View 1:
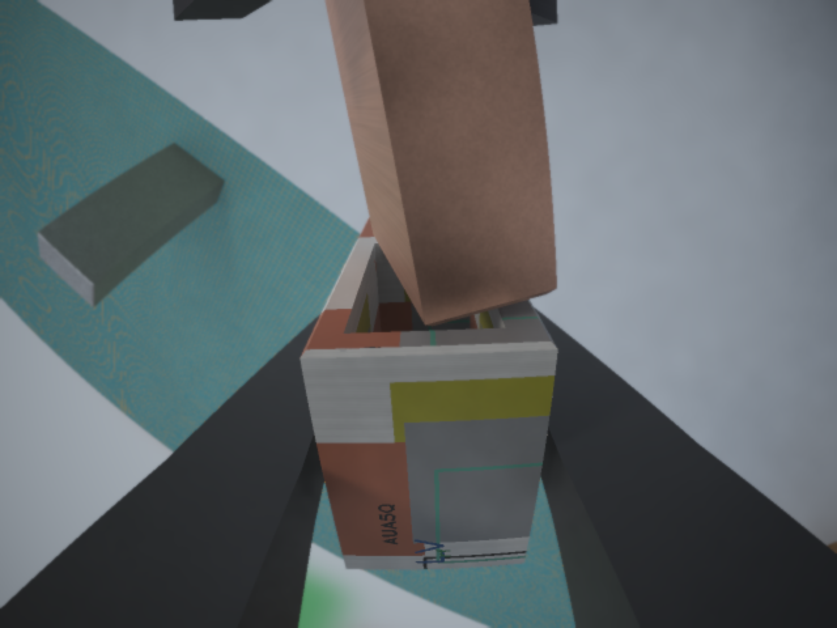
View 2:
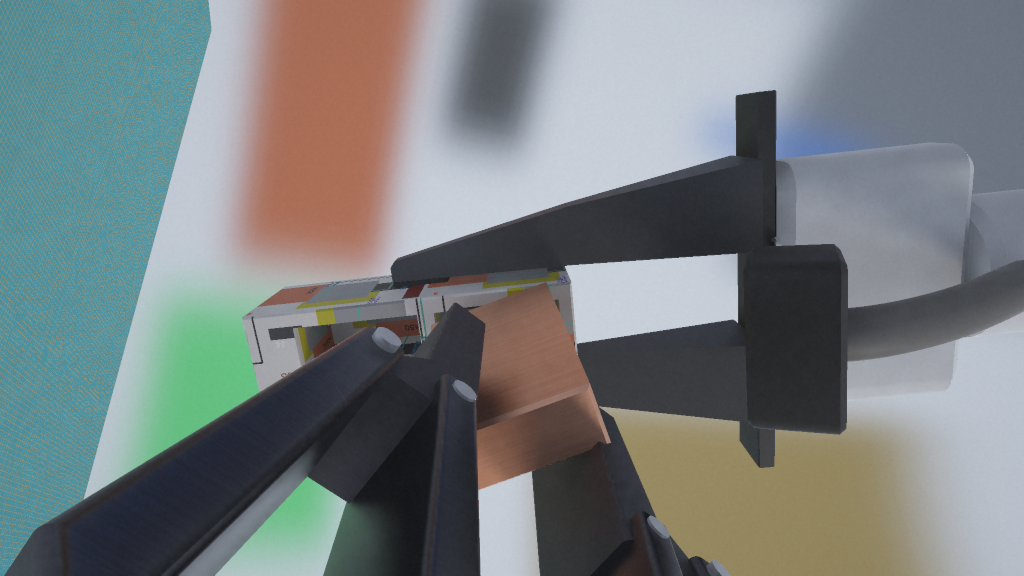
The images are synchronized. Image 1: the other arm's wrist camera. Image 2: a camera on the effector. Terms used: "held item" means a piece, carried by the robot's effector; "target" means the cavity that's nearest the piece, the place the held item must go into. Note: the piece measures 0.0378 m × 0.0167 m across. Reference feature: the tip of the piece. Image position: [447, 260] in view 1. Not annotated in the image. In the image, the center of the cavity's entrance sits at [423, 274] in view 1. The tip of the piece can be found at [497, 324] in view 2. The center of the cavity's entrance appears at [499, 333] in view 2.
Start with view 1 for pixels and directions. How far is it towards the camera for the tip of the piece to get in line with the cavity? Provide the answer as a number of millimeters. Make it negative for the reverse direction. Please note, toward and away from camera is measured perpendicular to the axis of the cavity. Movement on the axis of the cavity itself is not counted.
0.2
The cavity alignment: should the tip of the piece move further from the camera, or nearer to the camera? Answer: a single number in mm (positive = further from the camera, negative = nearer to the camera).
-0.2
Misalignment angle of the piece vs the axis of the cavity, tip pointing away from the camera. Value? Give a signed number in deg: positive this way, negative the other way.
5
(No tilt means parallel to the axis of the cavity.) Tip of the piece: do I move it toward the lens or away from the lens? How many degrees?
Toward the lens, 5°
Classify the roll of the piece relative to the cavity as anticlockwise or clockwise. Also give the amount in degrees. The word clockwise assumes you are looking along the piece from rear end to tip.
14 degrees anticlockwise
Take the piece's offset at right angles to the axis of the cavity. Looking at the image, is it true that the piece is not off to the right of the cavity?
No
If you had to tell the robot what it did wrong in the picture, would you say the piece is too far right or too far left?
I'd say it's too far right.
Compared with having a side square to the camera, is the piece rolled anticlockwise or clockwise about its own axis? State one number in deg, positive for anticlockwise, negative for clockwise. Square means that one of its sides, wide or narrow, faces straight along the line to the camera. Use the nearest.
14
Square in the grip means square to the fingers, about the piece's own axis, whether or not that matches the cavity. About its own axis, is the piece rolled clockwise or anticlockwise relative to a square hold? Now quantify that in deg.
32 degrees clockwise
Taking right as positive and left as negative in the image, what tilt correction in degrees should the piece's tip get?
-7°
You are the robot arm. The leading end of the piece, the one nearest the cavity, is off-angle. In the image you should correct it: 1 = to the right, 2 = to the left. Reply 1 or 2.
2
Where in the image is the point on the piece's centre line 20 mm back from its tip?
[425, 129]
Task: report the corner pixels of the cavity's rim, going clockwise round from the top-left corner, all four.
[374, 243], [470, 240], [505, 327], [343, 333]
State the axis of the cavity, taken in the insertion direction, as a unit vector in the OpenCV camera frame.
[0.04, 0.91, 0.41]
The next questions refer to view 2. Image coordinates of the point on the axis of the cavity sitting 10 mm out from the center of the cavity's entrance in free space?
[499, 344]
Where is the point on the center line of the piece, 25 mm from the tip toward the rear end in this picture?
[504, 363]
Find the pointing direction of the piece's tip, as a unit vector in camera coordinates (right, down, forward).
[-0.10, -0.37, 0.92]
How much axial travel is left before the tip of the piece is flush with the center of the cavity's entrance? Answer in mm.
2.0 mm
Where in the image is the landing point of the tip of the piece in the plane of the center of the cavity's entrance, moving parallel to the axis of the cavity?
[497, 322]
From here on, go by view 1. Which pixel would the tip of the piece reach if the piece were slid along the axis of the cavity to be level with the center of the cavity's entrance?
[447, 273]
